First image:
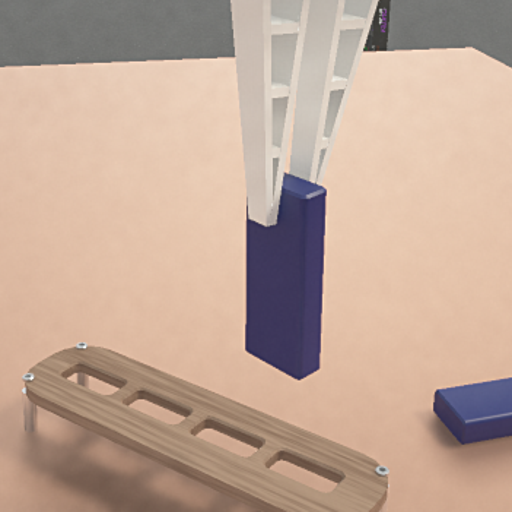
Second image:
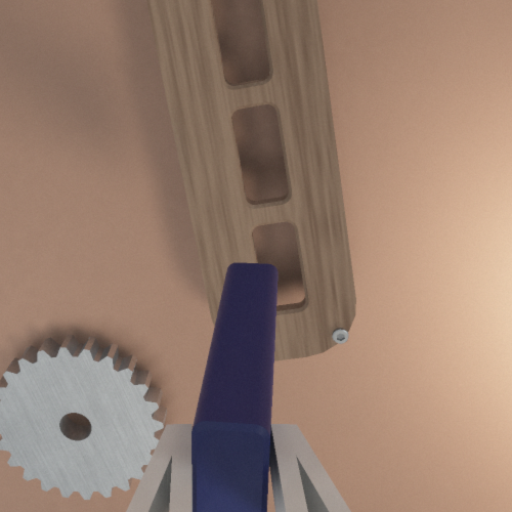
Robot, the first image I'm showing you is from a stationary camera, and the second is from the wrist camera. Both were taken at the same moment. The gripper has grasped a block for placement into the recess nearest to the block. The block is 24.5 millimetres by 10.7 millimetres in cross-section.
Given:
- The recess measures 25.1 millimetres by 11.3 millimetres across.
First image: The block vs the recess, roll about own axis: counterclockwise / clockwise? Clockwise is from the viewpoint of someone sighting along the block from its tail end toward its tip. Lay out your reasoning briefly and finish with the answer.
Across its tip, its midline runs from x=256, y=346 to x=309, y=375
Matched to the recess, that would run from x=251, y=349 to x=313, y=372
So it's rolled about 11° clockwise
Answer: Clockwise
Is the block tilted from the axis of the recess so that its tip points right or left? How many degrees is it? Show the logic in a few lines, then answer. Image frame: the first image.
Tip at x=281, y=360
50 mm back along its center line: x=285, y=213
If it were straight, that would be at x=287, y=211
The difference has a component of 2.1 px left
At about 3.4 px/mm, that's 2.1 / 3.4 = 0.6 mm
Its tail end leans asin(0.6 / 50) = 1° that way, so its tip points right
Answer: Right, 1°
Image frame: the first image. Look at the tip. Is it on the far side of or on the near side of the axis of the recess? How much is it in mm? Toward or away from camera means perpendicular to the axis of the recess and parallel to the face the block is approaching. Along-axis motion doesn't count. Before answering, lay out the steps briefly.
The first image: tip at x=281, y=360, recess at x=303, y=469
The second image: tip at x=251, y=314, recess at x=279, y=269
Let g be the gap along the axis, d the offset away from the first image's camera, and s the offset to the right in the first image
s ≈ -8.2 mm
In the first image it looks 31.8 mm out along the axis: 0.8 g + 0.59 d + 0.01 s = 31.8
In the second image it looks 9.7 mm out along the axis: 0.37 g - 0.58 d + 0.73 s = 9.7
Solving: g = 40.7 mm, d = -1.1 mm
Answer: Near side, 1.1 mm
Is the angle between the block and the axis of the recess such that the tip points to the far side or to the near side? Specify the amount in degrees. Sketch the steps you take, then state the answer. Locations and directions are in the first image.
If it were straight, the block would be seen about 59° from end-on
It's seen about 58° from end-on
Its tail end leans 59 - 58 = 1° to the near side, so its tip points to the far side
Answer: Far side, 1°
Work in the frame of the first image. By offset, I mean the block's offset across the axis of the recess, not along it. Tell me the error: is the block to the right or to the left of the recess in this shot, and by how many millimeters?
To the left, 8.2 millimeters
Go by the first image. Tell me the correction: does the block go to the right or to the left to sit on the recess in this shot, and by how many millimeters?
To the right, 8.2 millimeters
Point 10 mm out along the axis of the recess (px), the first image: x=304, y=443
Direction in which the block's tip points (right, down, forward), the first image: [-0.01, 0.93, 0.36]
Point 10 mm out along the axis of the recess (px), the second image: x=279, y=283
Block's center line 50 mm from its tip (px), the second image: x=234, y=455
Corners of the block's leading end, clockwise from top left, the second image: x=230, y=264, x=274, y=266, x=270, y=363, x=229, y=360
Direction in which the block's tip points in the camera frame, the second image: [0.12, -0.36, 0.93]
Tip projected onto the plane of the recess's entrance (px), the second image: x=255, y=249
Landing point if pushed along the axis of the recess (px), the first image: x=277, y=470
